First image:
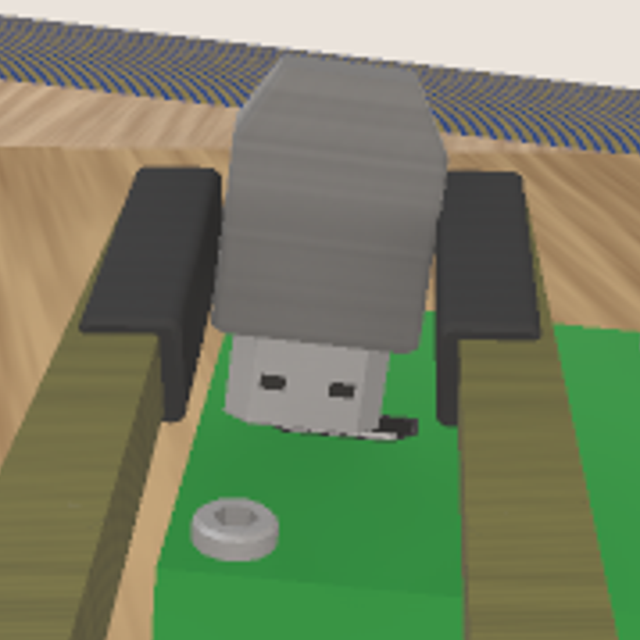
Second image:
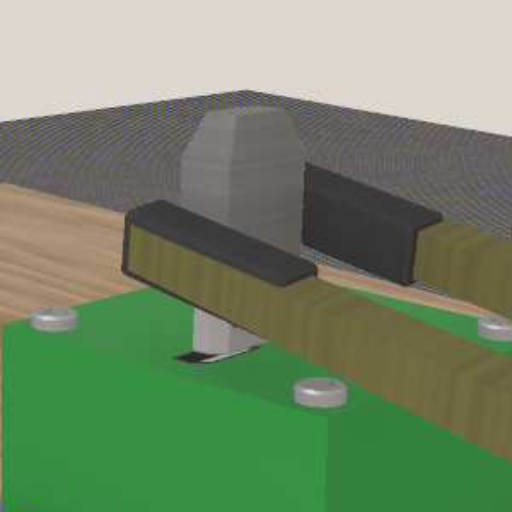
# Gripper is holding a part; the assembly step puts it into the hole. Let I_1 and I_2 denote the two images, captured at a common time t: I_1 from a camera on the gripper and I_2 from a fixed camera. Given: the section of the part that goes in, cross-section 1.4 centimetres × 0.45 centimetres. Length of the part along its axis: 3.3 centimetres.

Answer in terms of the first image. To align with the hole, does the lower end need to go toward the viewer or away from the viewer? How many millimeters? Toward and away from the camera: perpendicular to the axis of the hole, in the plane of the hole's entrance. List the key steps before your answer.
The first image: lower end at [301, 419], hole at [337, 423]
The second image: lower end at [236, 345], hole at [221, 351]
Let g be the gap along the axis, d the offset away from the first image's camera, and s the offset to the right in the first image
s ≈ -3.4 mm
In the first image it looks 0.0 mm out along the axis: 0.9 g + 0.43 d + 0.01 s = 0.0
In the second image it looks 2.0 mm across the axis (right is positive): -0.77 d + 0.64 s = 2.0
Solving: g = 2.6 mm, d = -5.4 mm
=> away, 5.4 mm
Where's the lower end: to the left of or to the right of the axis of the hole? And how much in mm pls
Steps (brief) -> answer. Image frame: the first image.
Lower end at [301, 419], hole at [337, 423]
Gap along the axis ≈ 2.7 mm
Pushed straight in, it lands at [298, 446]
Its miss has a component of 36.6 px to the left
Scale that way ≈ 10.81 px/mm
Offset = 36.6 / 10.81 = 3.4 mm
=> left, 3.4 mm
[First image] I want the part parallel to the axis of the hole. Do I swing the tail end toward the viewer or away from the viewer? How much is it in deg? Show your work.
If it were straight, the part would be seen about 65° from end-on
It's seen about 66° from end-on
Its tail end leans 66 - 65 = 1° away from the viewer, so its lower end points toward the viewer
=> toward, 1 degree
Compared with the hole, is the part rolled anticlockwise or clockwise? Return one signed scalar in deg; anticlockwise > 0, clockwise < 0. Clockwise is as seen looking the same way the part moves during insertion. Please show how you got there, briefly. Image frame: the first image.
Across its lower end, its midline runs from [223, 411] to [377, 428]
Matched to the hole, that would run from [224, 409] to [377, 430]
So it's rolled about 4° anticlockwise
=> 4
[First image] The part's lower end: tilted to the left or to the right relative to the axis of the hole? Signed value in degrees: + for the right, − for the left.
-3
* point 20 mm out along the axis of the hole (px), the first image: [357, 222]
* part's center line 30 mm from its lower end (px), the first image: [345, 99]
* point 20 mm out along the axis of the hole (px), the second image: [224, 212]
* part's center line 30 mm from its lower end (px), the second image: [245, 130]
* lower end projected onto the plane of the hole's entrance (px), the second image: [236, 364]
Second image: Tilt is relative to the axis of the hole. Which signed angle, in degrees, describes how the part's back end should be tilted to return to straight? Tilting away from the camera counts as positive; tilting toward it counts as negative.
-2°
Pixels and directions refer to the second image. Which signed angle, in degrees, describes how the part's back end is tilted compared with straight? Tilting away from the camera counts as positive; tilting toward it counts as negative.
+2°
